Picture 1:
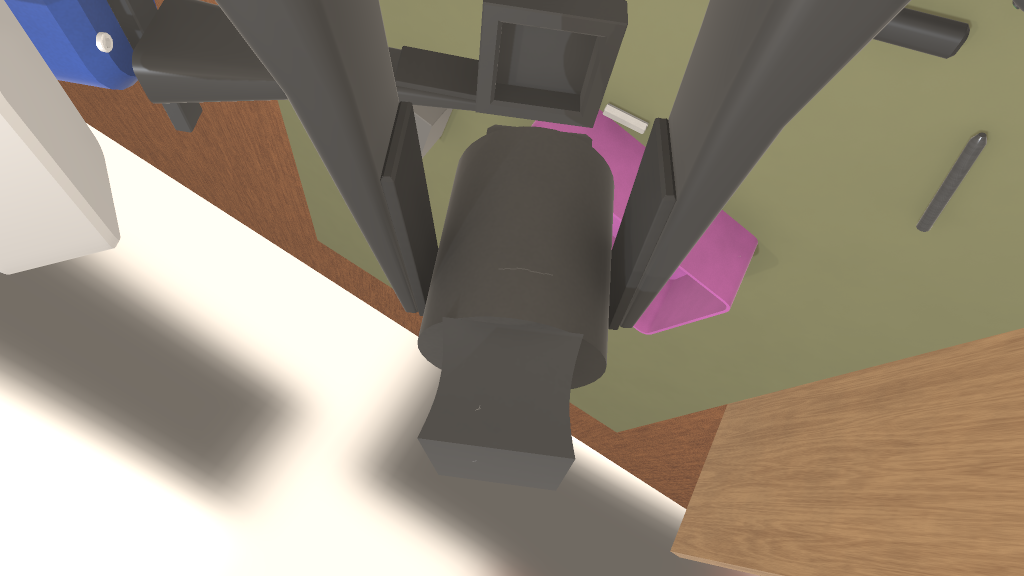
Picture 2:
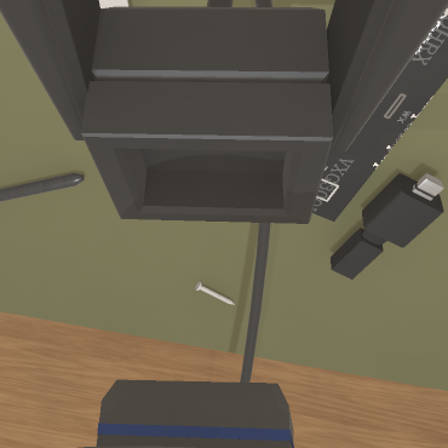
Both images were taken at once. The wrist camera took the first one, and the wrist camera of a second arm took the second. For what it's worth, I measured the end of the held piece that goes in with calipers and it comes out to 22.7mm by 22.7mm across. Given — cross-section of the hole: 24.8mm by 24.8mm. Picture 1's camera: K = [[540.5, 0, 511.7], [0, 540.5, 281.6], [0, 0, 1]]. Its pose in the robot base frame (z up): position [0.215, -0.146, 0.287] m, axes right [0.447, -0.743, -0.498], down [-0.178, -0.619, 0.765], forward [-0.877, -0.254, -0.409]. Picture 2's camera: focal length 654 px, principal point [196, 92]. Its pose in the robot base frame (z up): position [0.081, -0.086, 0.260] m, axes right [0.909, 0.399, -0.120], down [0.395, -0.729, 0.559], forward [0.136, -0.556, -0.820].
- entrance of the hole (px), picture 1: [544, 73]
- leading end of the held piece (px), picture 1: [537, 160]
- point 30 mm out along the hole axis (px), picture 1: [538, 160]
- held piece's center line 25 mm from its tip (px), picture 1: [525, 249]
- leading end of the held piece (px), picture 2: [206, 395]
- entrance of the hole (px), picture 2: [210, 186]
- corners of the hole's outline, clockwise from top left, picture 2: [121, 151], [293, 154], [283, 214], [142, 210]
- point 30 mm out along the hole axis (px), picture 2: [202, 390]
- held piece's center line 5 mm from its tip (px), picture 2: [205, 436]
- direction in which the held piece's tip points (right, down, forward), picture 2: [0.04, -0.83, 0.55]
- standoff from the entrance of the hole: 30.6 mm
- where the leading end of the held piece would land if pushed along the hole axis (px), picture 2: [214, 185]
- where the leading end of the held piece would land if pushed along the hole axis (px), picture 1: [543, 71]
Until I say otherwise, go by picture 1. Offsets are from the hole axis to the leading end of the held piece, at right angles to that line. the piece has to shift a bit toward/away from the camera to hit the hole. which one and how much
away, 0.7 mm
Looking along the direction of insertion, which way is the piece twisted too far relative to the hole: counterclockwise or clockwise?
counterclockwise
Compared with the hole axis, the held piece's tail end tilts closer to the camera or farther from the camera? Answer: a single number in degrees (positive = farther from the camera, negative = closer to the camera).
-0.6
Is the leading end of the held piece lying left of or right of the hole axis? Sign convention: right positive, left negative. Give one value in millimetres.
-0.2
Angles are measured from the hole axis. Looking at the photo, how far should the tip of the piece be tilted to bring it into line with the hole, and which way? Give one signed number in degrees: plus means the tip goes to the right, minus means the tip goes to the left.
-3.1°
